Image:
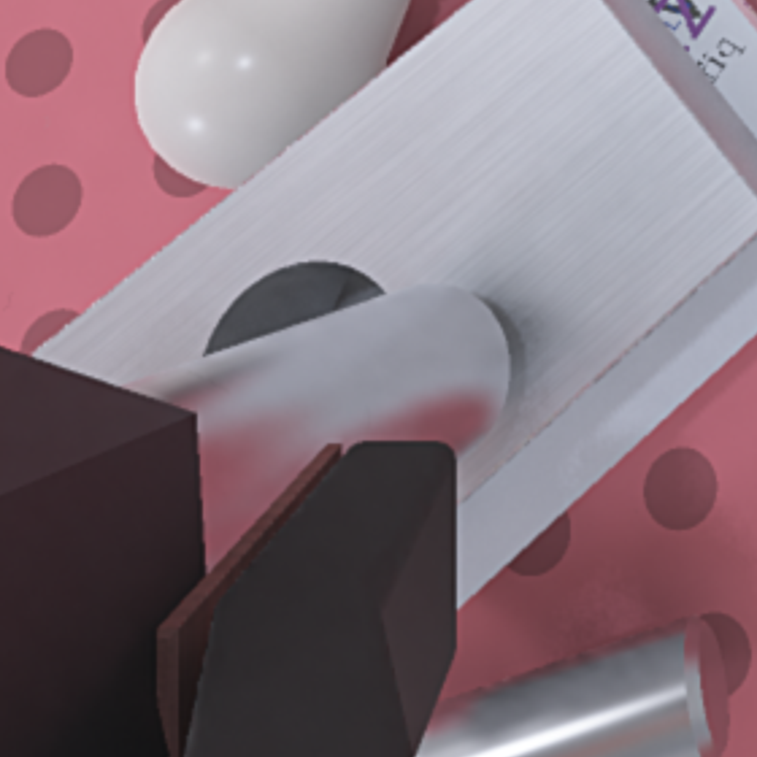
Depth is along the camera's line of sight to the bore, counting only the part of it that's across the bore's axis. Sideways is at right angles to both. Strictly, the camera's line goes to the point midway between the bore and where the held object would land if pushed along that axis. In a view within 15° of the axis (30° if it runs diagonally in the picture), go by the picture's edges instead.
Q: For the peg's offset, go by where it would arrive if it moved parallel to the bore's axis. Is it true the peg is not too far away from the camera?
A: Yes

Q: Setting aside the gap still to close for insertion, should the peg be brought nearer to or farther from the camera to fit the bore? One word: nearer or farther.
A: farther
